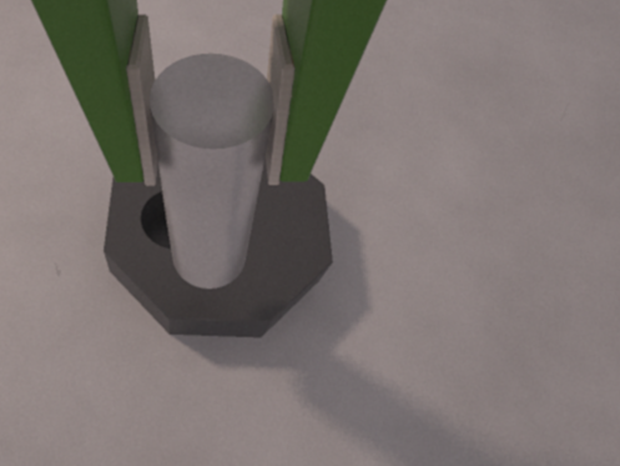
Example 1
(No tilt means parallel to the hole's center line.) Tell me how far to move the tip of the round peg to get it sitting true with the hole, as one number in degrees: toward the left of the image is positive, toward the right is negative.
3.7°
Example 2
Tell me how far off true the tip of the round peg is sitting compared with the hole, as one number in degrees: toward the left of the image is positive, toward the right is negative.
-3.7°
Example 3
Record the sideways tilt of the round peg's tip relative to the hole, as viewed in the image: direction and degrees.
Right, 3.7°
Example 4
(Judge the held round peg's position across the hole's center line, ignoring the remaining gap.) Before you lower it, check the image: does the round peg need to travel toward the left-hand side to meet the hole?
Yes
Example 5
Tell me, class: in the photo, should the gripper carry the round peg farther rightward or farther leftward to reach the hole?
It should carry it farther leftward.
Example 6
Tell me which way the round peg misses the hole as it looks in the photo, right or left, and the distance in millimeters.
Right, 9.9 millimeters
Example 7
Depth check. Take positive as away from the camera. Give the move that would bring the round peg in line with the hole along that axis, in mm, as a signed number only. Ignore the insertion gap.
+22.2
